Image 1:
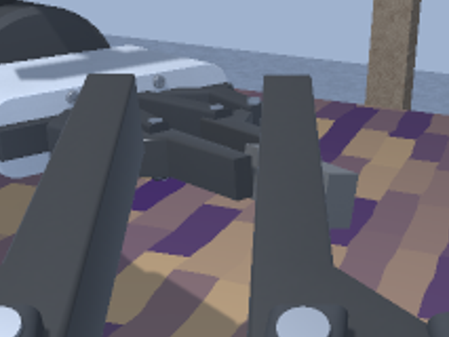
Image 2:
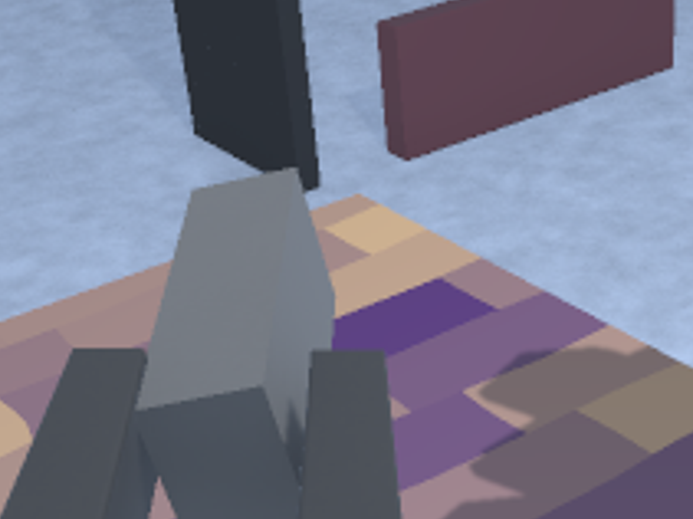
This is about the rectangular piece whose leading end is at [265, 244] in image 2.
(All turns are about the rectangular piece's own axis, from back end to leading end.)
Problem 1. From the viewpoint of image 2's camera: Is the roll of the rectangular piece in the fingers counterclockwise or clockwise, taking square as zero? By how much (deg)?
14 degrees counterclockwise
